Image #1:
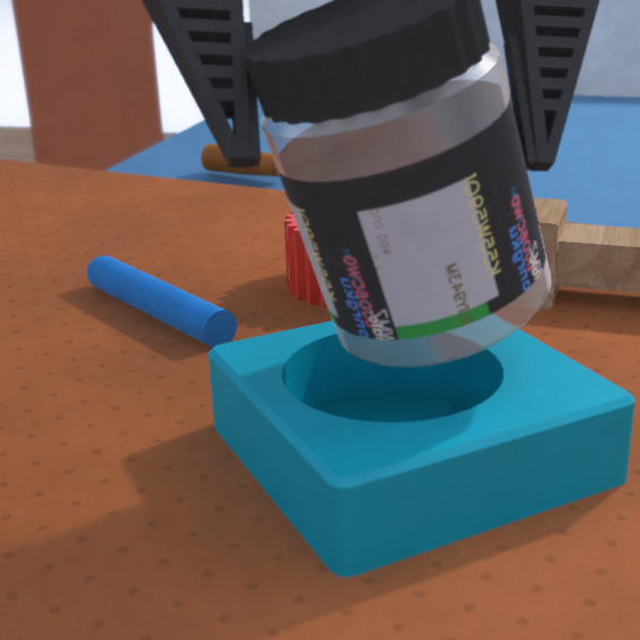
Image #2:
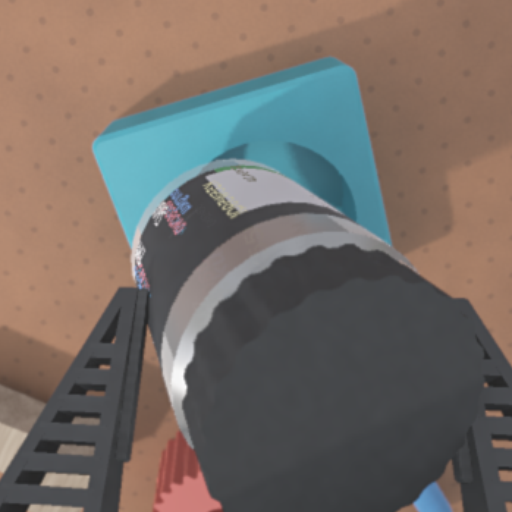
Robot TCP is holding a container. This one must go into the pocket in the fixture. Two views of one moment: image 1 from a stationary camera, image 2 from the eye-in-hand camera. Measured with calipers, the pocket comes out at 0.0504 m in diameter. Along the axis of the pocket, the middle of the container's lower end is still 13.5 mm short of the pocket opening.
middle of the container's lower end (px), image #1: (444, 309)
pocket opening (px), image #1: (392, 369)
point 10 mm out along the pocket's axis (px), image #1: (392, 329)
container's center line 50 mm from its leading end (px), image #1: (381, 97)
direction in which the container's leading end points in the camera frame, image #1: [0.28, 0.83, 0.48]
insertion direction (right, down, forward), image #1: [0.01, 0.92, 0.40]
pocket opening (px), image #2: (267, 226)
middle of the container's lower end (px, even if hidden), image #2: (224, 249)
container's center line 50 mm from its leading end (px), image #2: (305, 356)
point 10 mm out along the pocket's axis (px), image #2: (270, 241)
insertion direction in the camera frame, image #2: [0.01, -0.34, 0.94]
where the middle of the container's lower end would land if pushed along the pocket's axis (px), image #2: (225, 228)
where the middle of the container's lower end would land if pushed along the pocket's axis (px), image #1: (443, 363)
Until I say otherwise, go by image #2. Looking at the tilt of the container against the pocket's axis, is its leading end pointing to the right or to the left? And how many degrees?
left, 17.1°
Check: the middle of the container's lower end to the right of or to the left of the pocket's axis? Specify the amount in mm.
left, 12.2 mm
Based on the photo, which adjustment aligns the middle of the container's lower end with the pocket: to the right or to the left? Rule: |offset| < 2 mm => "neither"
right
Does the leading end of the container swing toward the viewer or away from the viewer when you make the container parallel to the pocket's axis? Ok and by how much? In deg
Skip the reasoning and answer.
toward, 1.5°
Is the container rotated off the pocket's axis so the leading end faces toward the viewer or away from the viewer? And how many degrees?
away, 1.5°
